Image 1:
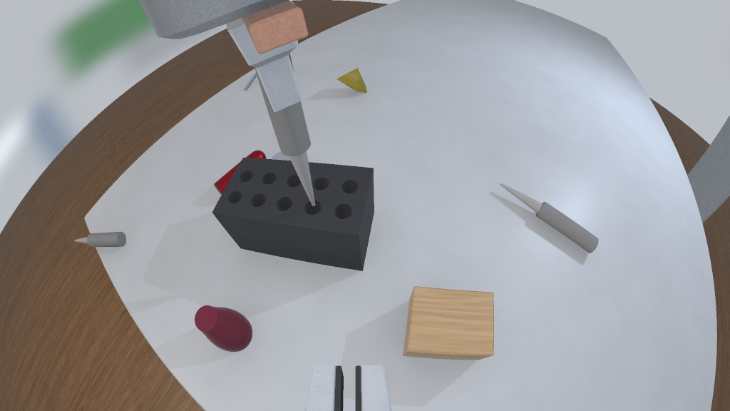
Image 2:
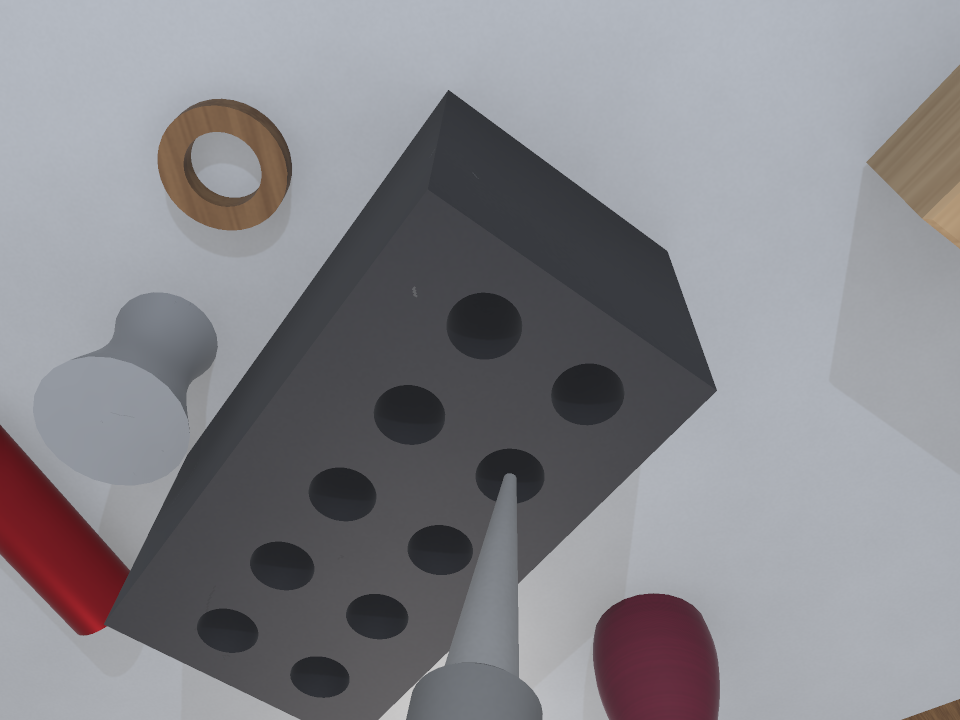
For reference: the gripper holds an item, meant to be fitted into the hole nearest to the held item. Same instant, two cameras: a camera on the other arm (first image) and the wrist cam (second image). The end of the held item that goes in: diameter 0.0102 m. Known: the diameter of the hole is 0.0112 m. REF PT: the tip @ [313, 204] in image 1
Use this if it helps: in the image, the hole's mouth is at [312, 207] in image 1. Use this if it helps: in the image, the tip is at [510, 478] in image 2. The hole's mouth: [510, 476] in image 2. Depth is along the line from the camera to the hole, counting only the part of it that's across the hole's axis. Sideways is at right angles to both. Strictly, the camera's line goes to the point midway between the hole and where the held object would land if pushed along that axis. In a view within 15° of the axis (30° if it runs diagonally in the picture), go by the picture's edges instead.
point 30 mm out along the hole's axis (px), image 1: [302, 174]
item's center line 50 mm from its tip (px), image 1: [293, 138]
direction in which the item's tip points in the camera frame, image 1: [0.08, 0.66, 0.75]
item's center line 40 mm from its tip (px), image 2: [481, 674]
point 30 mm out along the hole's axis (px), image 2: [510, 612]
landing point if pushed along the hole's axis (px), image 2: [510, 471]
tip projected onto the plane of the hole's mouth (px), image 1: [314, 206]
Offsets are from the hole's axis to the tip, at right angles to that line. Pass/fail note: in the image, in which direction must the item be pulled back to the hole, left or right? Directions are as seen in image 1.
Left
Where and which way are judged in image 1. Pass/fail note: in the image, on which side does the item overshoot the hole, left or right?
Right
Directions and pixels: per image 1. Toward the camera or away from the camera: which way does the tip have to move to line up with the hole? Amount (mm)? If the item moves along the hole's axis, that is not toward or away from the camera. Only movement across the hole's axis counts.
toward, 0.1 mm
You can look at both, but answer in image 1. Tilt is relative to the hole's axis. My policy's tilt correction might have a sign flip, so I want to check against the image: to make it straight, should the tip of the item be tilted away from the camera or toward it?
The tip should be tilted away from the camera.
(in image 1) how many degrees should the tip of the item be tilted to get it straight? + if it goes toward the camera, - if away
-5°
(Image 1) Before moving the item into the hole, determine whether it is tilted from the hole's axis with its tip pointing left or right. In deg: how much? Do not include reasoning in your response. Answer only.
right, 1°
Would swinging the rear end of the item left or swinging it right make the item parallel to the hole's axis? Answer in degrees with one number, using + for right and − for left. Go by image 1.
1
